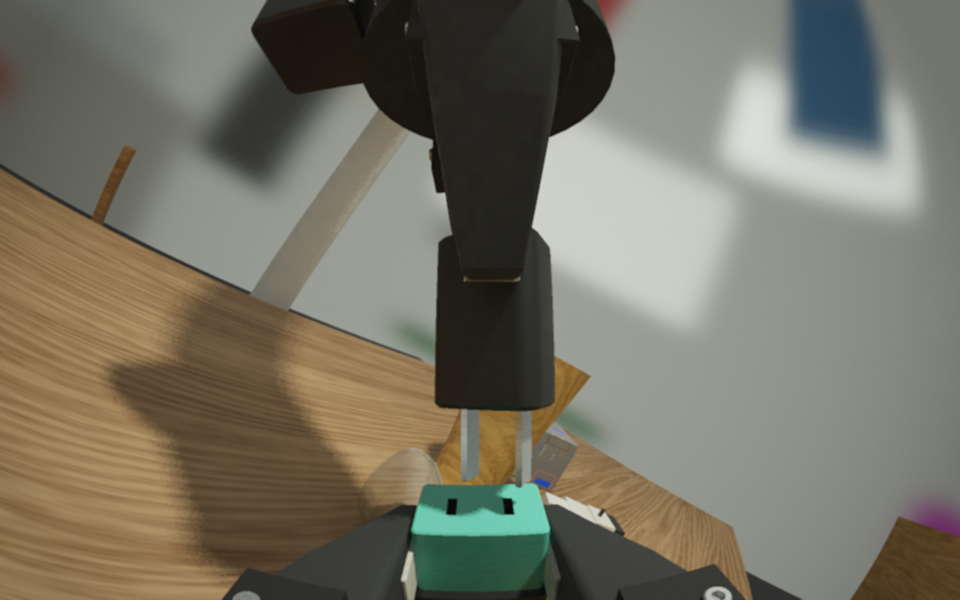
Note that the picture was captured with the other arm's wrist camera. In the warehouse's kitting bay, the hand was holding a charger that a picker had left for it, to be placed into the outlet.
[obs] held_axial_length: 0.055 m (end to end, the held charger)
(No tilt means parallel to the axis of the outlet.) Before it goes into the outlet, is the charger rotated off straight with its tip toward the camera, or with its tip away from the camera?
It's rotated with its tip toward the camera.
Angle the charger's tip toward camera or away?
away
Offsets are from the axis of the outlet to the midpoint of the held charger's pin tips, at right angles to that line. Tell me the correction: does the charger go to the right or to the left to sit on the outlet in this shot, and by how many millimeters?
To the left, 3.5 millimeters
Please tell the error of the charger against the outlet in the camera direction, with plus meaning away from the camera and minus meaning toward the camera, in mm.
+1.3 mm
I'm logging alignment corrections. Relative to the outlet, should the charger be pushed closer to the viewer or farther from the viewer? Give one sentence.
It should be pushed closer to the viewer.
